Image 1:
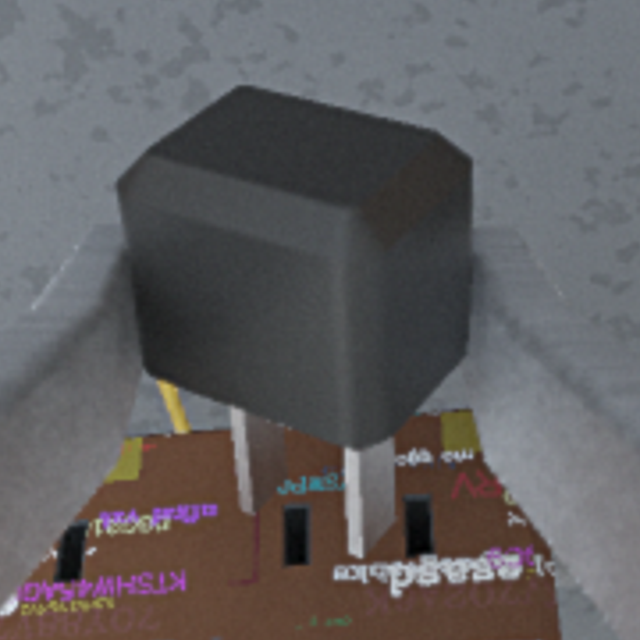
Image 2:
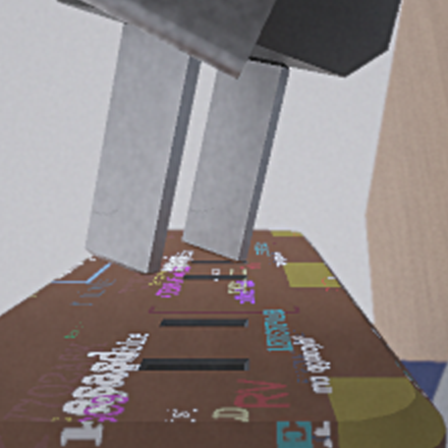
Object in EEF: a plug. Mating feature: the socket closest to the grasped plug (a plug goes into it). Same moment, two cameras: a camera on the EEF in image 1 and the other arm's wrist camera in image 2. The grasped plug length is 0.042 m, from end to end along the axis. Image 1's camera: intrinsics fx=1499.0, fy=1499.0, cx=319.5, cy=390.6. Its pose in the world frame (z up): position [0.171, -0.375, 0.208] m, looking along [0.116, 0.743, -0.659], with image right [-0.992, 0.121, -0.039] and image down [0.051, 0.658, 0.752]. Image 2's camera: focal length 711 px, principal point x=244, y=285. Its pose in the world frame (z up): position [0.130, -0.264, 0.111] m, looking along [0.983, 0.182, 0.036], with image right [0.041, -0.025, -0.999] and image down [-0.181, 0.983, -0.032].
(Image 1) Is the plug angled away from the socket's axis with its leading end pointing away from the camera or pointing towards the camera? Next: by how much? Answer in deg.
towards, 12°

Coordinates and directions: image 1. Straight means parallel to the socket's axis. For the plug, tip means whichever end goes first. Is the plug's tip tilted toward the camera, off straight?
Yes.

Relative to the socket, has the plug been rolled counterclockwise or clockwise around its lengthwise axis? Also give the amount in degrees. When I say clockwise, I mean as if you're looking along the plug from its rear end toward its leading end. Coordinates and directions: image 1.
clockwise, 32°

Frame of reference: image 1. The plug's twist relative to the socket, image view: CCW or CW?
CW

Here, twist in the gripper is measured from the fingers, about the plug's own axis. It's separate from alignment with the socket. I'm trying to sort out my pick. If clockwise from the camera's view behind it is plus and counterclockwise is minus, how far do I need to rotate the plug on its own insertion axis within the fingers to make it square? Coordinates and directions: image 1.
-33°

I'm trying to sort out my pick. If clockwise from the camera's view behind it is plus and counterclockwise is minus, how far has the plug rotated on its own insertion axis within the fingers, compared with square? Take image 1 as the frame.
33°

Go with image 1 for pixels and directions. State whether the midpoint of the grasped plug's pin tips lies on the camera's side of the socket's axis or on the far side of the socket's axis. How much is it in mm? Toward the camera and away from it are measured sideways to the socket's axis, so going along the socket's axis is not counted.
camera's side, 2.1 mm

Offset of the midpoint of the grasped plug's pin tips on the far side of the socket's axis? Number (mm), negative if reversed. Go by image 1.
-2.1

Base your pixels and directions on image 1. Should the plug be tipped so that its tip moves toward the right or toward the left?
Its tip should move toward the right.

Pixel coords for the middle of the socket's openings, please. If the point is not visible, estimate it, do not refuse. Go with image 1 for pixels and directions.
x=357, y=529

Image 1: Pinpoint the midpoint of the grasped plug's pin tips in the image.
x=318, y=517

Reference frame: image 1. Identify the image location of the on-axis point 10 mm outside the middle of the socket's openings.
x=347, y=471

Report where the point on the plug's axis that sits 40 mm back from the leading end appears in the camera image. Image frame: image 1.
x=293, y=161

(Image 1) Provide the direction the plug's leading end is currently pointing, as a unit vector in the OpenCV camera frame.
[0.05, 0.80, 0.60]

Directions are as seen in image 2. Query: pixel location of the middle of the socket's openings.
x=200, y=341

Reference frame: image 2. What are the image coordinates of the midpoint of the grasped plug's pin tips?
x=170, y=258

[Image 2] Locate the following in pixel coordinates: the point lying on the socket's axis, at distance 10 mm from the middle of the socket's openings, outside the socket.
x=198, y=217

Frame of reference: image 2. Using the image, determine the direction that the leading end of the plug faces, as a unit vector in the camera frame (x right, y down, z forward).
[-0.22, 0.94, 0.25]

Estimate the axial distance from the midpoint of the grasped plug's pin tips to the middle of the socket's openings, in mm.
6.2 mm

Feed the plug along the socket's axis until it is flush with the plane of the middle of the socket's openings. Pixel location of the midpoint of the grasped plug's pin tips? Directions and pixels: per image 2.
x=172, y=331

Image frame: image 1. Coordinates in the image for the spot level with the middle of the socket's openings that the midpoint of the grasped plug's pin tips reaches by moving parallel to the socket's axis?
x=325, y=552

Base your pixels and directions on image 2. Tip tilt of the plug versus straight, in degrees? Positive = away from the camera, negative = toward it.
+5°

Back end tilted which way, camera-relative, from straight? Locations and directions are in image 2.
Toward the camera.
